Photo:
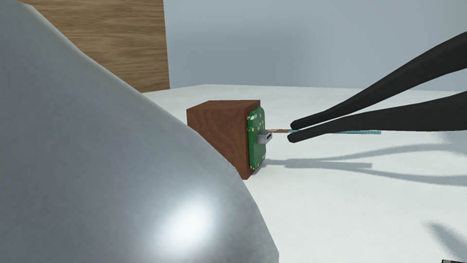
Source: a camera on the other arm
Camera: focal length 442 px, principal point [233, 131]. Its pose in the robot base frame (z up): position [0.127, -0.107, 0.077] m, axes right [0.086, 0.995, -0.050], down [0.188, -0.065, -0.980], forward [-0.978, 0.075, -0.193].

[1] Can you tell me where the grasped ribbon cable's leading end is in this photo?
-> [269, 130]
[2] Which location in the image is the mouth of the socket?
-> [269, 136]
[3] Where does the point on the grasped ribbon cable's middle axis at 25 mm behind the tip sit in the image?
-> [320, 131]
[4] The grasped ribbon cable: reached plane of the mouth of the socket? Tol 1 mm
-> yes
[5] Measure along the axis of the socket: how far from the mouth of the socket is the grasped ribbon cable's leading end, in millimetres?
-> 0.2 mm
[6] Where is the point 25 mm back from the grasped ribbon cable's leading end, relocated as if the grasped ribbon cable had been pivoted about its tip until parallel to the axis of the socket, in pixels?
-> [320, 131]
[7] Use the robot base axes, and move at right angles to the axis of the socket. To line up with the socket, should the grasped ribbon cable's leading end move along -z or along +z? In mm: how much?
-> 3.0 mm -z
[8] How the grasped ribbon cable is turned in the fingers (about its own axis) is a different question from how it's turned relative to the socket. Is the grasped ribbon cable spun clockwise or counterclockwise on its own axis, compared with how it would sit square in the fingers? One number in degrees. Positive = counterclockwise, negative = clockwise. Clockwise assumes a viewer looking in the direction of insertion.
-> -29
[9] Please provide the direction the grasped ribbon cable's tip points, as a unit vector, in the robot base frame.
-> [-0.38, -0.92, 0.00]
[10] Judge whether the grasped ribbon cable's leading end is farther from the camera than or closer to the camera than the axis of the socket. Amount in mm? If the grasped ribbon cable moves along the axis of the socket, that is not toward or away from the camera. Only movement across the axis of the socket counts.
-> Can't tell exactly from this view: somewhere between 6.0 mm closer and 4.0 mm farther. I'd look again from closer, or from another side.
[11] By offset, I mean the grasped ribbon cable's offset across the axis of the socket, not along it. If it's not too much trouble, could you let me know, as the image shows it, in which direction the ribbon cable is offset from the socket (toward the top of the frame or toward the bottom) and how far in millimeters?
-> Toward the top of the frame, 2.8 mm
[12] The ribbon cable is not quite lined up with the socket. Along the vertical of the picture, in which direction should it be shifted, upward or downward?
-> Downward
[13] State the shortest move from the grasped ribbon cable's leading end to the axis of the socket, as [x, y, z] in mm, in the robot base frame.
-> [-0.5, 0.2, -3.0]
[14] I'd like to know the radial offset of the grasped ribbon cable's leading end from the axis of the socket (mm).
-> 3.0
